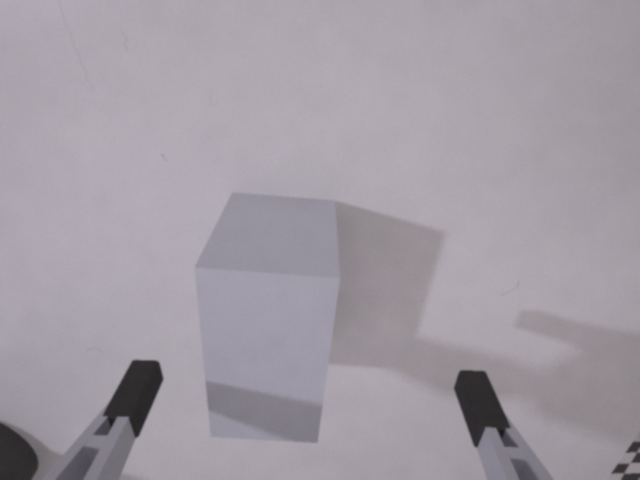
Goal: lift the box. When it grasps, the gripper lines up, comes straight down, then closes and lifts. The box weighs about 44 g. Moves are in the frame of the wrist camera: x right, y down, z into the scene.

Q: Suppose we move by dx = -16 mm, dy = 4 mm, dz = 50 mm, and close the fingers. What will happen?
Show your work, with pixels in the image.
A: Open fingertips: [171, 344] and [387, 351]
Their height above the table: 9 mm
Way in: clear.
The fingers overlap it by 44 mm from their tips.
Width at the pads: 40 mm
Once gripped, the pads press on it head-on.
Weight: about 44 g
Center of mass: [274, 315], 37 mm horizontally from the middle of where it's gripped
The pads can hold that.
Answer: It's held firmly, and lifts cleanly.
